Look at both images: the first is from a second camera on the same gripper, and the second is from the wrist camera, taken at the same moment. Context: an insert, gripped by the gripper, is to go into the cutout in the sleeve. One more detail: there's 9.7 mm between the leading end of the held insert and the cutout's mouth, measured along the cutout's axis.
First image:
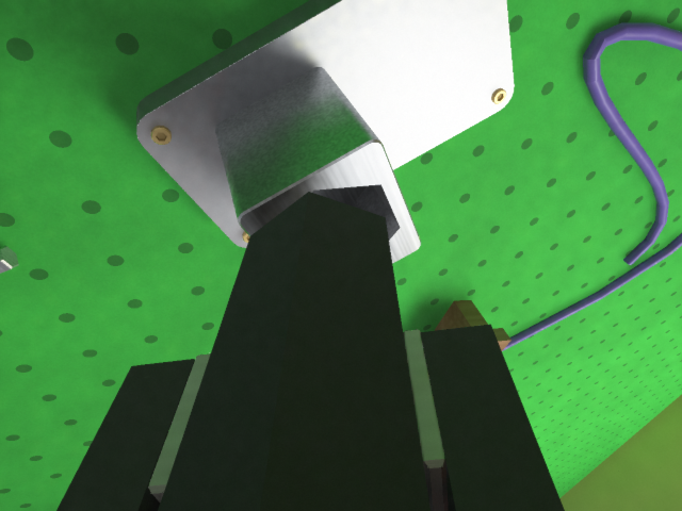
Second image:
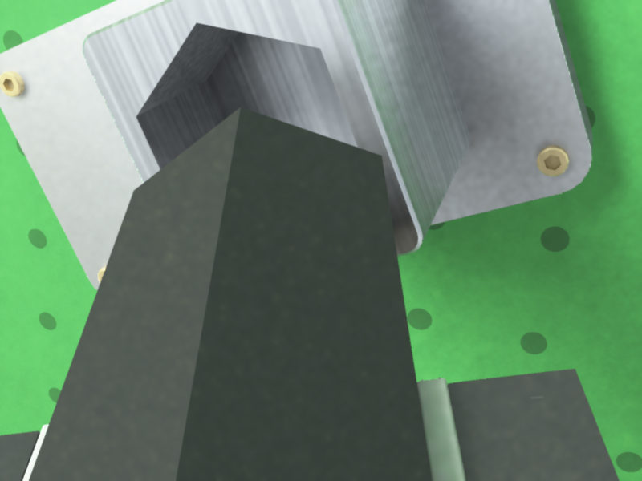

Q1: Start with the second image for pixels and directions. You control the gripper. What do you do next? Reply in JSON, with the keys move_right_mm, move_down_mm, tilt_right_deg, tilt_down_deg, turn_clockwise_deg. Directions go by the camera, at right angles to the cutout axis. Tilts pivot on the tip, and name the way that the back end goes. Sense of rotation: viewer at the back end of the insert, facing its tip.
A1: {"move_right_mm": -6.5, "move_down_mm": -5.1, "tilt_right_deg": -18, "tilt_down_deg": -10, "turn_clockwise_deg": -15}
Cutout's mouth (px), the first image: (341, 235)
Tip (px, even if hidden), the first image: (324, 254)
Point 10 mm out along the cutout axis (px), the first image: (357, 266)
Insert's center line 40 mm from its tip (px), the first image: (310, 459)
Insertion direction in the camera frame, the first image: [-0.33, -0.66, 0.67]
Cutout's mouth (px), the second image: (247, 143)
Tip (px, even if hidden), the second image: (270, 226)
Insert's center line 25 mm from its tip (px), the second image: (256, 408)
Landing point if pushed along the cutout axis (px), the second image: (302, 192)
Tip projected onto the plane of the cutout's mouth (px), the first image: (310, 223)
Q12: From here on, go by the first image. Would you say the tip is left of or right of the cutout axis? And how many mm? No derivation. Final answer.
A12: Left, 4.7 mm
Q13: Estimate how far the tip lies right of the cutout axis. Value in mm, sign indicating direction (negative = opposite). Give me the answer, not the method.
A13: -4.7
